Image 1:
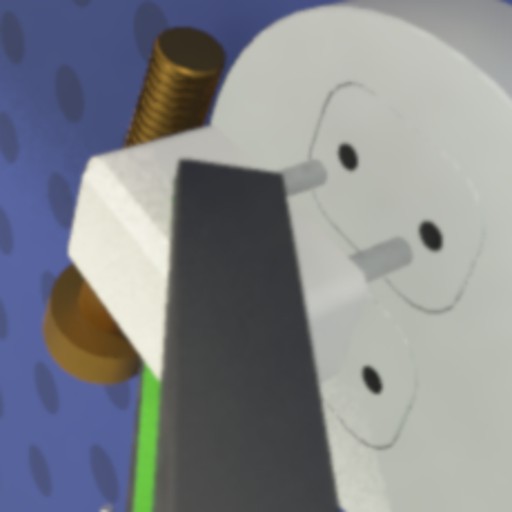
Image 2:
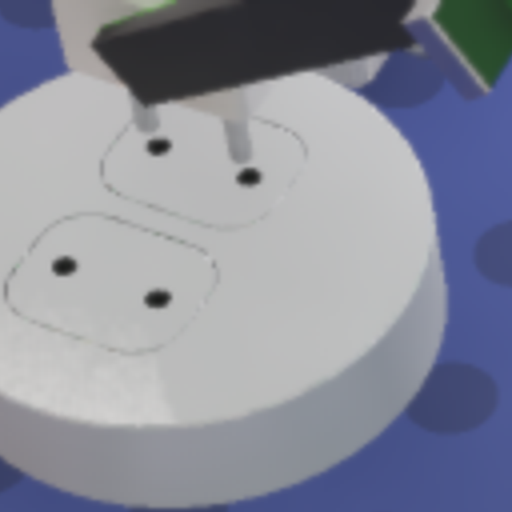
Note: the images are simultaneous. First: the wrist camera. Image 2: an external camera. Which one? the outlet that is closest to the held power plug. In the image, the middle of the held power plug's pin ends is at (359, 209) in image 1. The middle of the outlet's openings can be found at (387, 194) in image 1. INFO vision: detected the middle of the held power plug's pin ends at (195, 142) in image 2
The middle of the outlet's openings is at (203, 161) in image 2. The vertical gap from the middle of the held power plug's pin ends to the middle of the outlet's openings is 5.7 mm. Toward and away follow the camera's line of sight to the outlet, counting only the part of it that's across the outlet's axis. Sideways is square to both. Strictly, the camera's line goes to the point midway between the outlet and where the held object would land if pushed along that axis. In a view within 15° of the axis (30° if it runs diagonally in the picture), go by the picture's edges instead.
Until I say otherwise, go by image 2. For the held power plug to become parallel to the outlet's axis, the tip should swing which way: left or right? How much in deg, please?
2° right
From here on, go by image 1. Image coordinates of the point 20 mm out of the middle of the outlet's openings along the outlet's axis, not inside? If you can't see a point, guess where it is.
(291, 232)
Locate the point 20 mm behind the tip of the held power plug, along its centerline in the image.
(262, 245)
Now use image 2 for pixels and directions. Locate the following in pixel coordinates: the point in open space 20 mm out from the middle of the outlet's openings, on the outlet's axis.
(183, 80)
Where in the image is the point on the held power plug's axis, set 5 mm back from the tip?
(190, 122)
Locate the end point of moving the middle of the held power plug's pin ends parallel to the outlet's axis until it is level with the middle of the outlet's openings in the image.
(200, 165)
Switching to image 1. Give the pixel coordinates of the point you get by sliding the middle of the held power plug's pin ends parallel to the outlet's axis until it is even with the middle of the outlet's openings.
(385, 199)
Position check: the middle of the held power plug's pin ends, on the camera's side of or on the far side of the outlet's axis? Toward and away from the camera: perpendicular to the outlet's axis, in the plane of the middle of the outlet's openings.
Far side
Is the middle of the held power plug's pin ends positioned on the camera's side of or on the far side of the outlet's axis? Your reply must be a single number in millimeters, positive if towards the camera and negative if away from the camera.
-1
